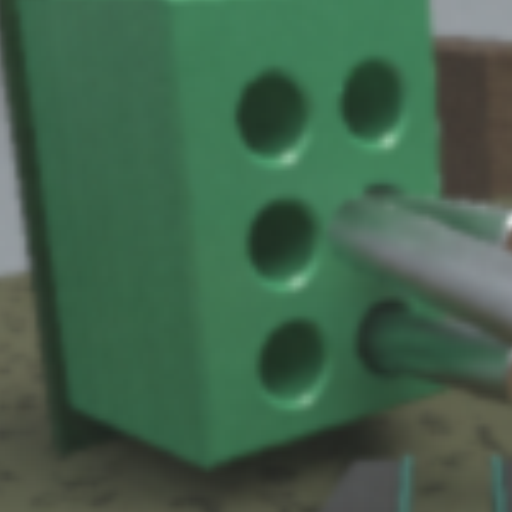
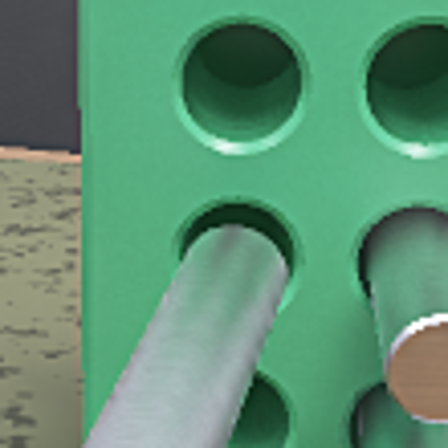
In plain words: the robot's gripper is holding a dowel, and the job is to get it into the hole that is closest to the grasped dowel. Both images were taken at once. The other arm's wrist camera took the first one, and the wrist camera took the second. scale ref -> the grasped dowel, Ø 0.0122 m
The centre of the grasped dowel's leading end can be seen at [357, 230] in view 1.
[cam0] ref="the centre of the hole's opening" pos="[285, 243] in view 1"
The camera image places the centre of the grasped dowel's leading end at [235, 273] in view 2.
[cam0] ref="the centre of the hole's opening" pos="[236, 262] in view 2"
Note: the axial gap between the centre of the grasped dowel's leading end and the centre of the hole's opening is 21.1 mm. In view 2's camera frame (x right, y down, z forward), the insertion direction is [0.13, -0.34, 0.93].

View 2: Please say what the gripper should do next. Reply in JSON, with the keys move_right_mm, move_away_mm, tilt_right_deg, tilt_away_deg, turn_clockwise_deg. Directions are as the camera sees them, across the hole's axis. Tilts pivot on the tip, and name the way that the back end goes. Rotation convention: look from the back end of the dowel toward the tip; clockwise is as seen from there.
{"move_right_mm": 0.0, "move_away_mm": 4.9, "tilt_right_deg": 8, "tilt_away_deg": -6, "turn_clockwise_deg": 0}
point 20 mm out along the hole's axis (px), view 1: [354, 258]
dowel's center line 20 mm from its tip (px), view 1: [422, 259]
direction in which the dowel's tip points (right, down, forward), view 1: [-0.53, -0.30, 0.79]
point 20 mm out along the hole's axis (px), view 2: [232, 310]
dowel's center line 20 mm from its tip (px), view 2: [203, 344]
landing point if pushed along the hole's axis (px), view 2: [239, 225]
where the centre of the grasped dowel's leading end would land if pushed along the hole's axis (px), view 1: [285, 216]

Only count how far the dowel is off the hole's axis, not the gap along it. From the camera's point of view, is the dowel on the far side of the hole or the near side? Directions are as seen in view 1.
The near side

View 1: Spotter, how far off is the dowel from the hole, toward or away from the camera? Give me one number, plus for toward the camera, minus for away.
+1 mm
